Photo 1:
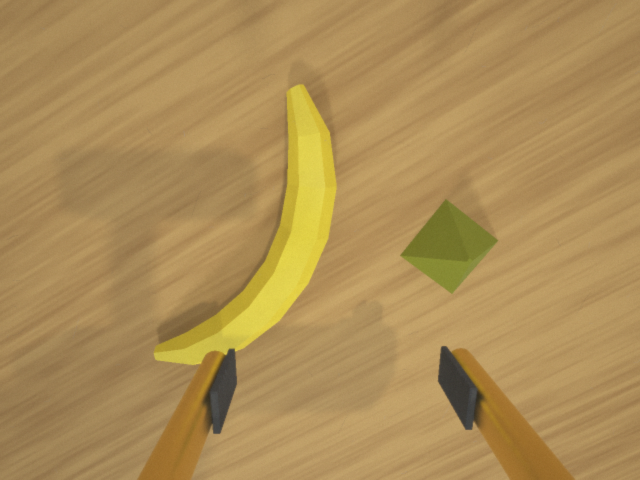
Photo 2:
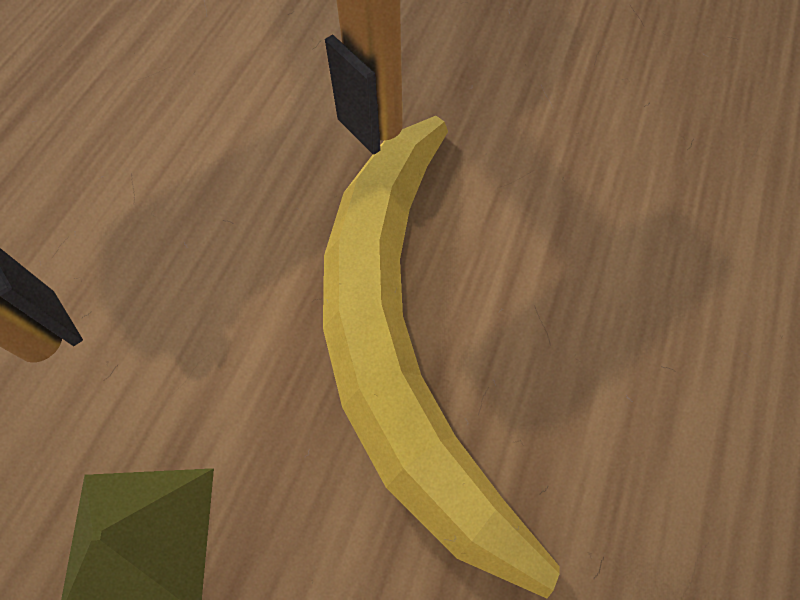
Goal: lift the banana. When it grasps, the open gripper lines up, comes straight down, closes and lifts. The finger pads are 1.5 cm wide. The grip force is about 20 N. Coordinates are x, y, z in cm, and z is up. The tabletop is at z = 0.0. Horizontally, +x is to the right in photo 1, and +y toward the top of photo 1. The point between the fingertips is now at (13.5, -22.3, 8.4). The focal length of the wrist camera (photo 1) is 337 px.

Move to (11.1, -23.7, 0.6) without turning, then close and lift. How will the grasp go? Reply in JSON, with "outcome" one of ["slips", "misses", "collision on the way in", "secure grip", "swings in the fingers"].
{"outcome": "collision on the way in"}

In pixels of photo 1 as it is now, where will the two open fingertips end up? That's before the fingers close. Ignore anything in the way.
(226, 311) and (353, 310)

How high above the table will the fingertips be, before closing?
0.6 cm
